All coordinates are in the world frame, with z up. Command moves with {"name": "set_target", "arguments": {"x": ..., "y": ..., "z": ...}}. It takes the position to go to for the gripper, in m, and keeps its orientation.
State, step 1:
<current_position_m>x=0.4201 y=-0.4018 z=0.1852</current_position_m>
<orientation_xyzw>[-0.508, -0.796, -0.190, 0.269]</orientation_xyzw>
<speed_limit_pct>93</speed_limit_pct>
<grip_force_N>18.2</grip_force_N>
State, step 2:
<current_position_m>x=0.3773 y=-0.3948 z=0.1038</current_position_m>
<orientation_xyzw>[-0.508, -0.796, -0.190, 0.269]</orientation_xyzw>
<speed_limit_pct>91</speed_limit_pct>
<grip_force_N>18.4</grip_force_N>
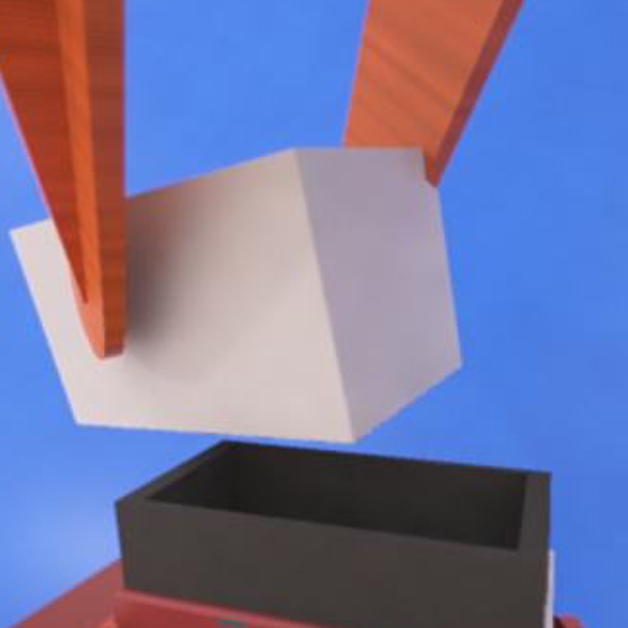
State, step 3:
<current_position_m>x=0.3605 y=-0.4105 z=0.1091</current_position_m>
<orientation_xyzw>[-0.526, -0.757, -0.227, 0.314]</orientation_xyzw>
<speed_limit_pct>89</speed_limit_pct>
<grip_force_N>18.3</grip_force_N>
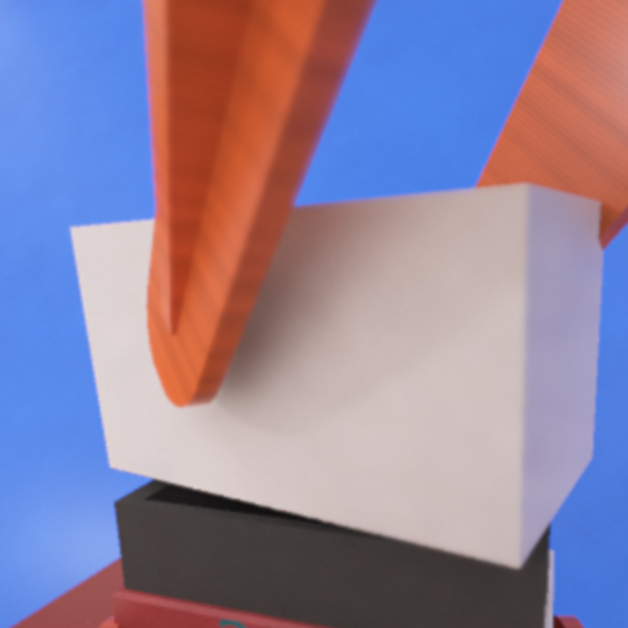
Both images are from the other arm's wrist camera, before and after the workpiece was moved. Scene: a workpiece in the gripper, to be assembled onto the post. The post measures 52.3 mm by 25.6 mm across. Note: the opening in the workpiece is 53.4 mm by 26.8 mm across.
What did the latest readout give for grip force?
18.3 N

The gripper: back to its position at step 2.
{"name": "set_target", "arguments": {"x": 0.3773, "y": -0.3948, "z": 0.1038}}
